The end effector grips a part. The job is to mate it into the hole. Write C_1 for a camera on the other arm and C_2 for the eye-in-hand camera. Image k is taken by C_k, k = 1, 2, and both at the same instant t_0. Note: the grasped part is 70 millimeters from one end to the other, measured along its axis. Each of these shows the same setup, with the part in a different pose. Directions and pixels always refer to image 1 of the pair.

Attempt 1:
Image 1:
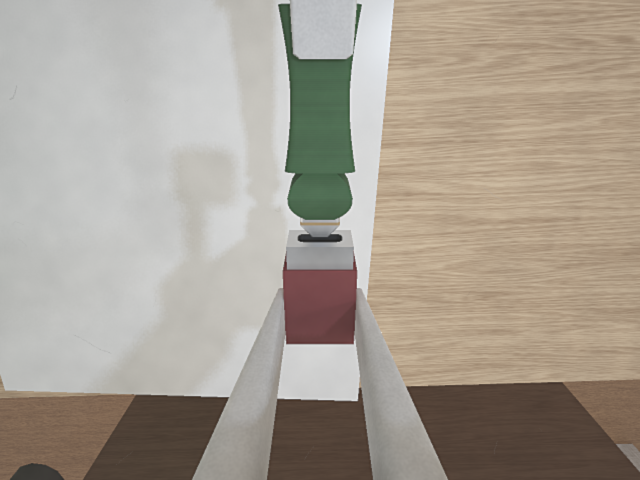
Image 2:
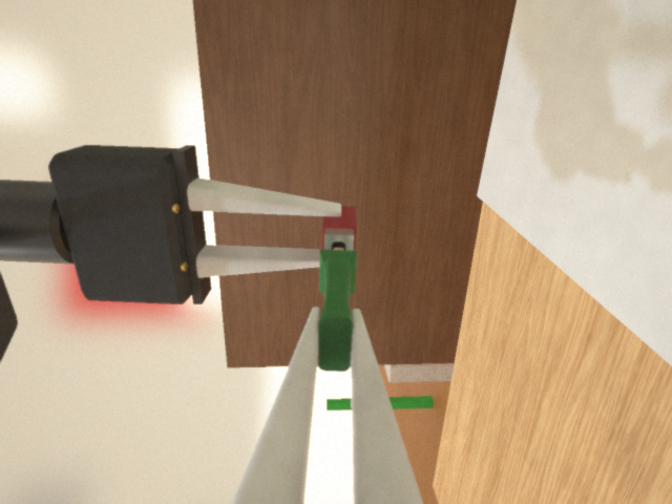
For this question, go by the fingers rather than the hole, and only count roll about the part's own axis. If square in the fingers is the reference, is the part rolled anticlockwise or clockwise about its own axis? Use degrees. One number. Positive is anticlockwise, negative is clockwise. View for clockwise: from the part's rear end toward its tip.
0
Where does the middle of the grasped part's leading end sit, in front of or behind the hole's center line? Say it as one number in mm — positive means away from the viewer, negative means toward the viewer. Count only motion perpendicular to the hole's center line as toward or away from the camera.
0.0
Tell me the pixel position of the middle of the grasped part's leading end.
x=320, y=235
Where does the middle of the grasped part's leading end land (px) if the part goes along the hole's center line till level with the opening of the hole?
x=320, y=237
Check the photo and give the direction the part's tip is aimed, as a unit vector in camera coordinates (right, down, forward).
[0.00, 0.91, 0.42]

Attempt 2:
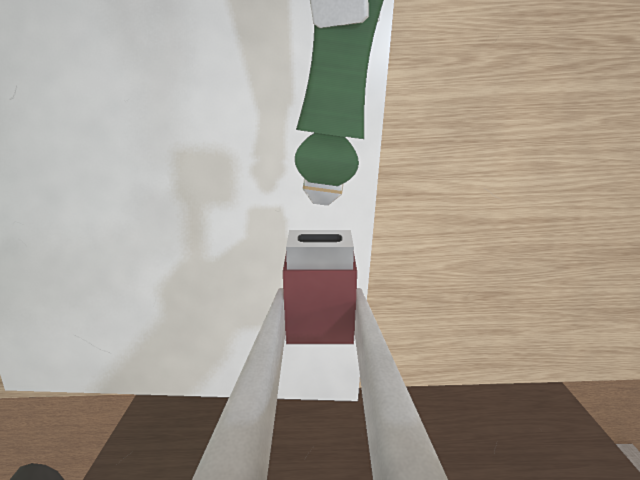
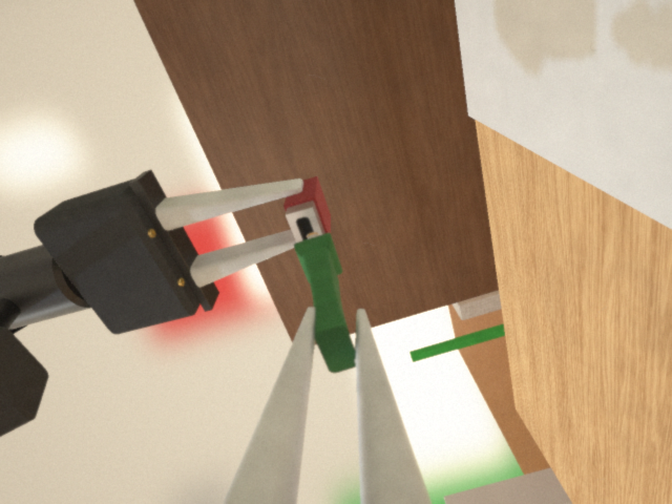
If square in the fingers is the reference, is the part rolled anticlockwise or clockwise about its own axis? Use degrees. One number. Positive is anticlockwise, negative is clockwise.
17
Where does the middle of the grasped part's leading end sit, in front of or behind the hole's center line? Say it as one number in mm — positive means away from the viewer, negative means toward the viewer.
4.9
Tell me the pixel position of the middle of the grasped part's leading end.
x=320, y=204
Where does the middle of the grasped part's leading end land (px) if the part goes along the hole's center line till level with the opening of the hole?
x=320, y=232
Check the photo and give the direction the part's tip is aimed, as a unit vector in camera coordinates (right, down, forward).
[-0.13, 0.94, 0.31]

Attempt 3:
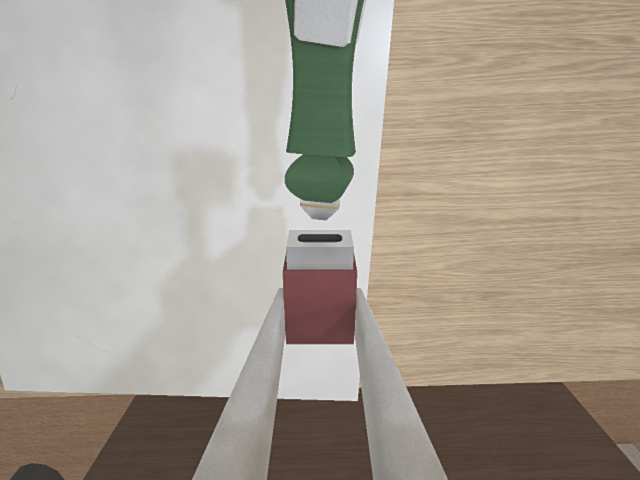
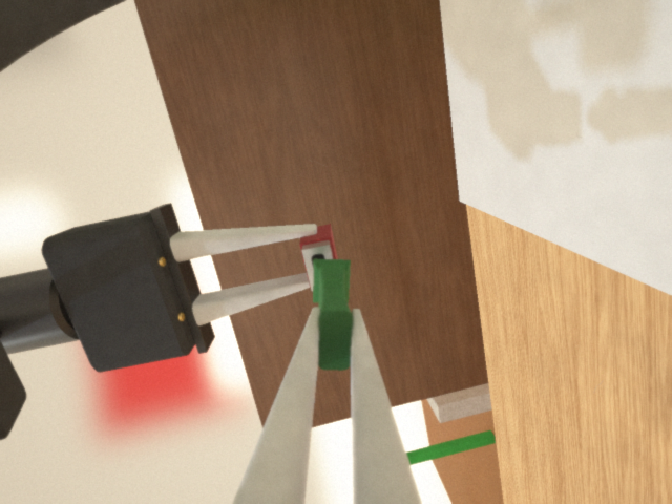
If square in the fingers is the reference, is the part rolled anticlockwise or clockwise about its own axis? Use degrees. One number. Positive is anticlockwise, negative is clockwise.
0
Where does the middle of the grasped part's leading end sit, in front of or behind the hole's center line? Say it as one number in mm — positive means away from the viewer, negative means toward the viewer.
5.4
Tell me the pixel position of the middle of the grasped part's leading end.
x=319, y=218
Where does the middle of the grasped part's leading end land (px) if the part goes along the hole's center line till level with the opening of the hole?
x=319, y=231
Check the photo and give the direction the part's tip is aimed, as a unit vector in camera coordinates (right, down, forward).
[-0.02, 0.91, 0.42]

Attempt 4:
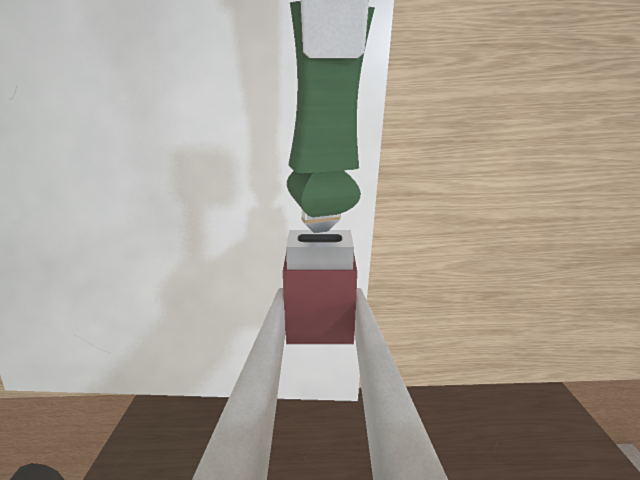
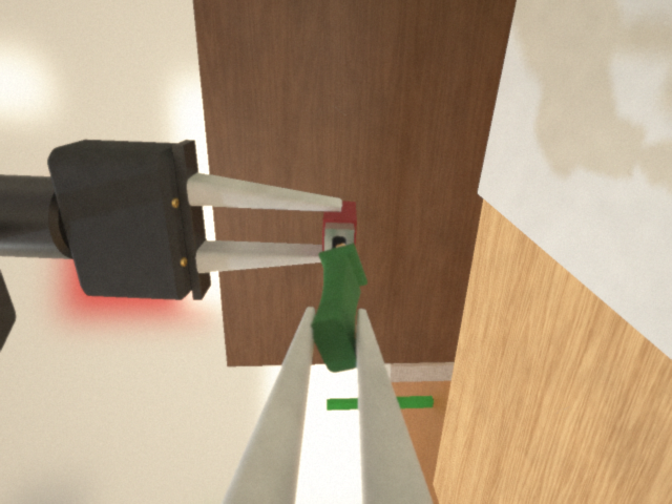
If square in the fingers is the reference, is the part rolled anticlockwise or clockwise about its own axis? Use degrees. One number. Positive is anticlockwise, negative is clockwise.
21
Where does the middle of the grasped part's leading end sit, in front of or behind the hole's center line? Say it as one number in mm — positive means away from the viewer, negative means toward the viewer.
3.3
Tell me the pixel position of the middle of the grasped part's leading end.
x=320, y=231
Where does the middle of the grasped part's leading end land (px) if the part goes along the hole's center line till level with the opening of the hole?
x=320, y=234
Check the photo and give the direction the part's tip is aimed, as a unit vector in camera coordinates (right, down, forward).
[-0.05, 0.88, 0.47]

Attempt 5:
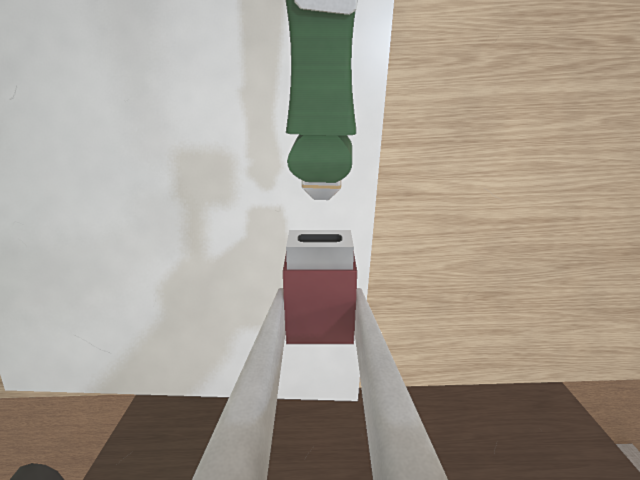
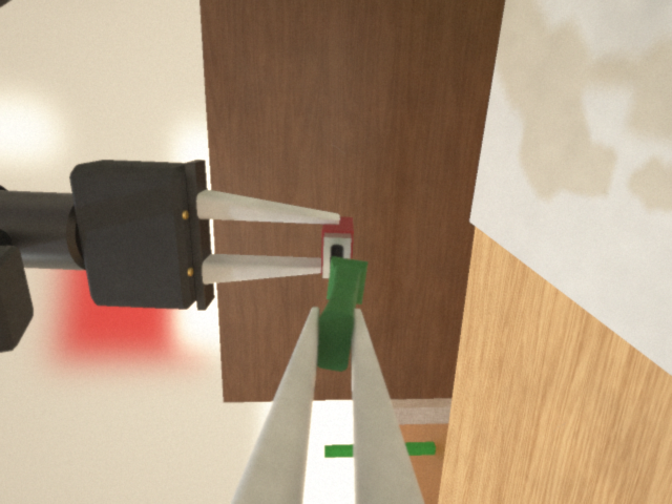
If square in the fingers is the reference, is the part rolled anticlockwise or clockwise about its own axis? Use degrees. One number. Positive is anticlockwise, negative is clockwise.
-4
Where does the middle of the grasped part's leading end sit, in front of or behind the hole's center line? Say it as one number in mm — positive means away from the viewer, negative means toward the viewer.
6.7
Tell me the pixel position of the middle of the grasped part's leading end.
x=321, y=198
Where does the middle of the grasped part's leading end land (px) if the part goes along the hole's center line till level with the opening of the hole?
x=321, y=230
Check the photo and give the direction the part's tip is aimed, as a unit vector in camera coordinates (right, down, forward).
[0.00, 0.87, 0.50]

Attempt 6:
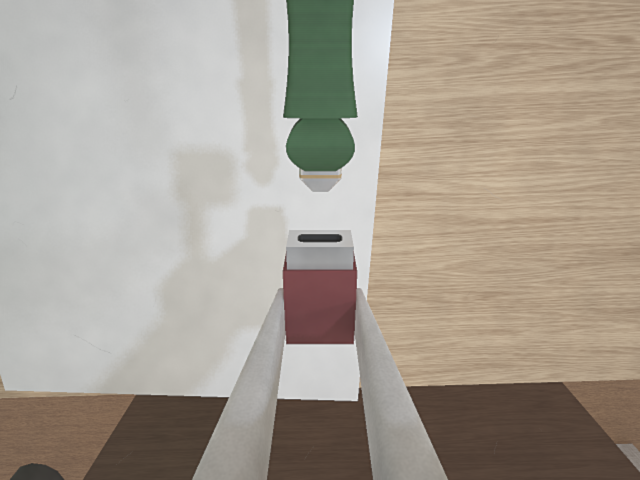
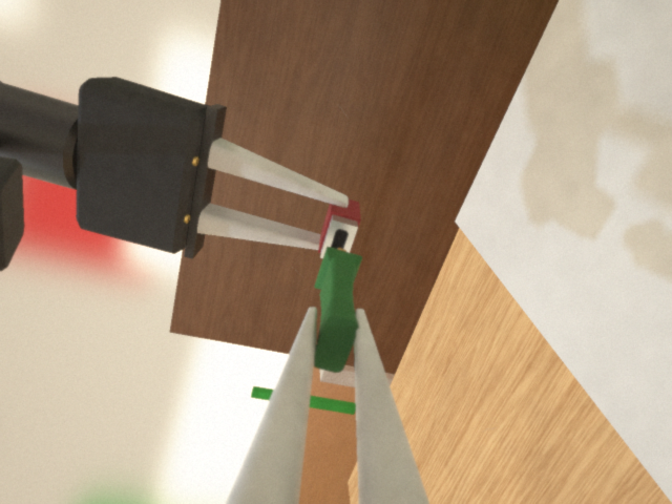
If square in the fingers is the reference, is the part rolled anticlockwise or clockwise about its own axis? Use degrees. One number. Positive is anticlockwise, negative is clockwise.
-15
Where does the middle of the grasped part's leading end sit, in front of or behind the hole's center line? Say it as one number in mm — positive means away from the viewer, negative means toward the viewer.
0.3
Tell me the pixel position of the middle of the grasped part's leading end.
x=320, y=190
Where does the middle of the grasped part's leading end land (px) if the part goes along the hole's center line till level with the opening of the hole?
x=320, y=237
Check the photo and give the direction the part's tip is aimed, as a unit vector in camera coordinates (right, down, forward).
[0.00, 0.90, 0.43]
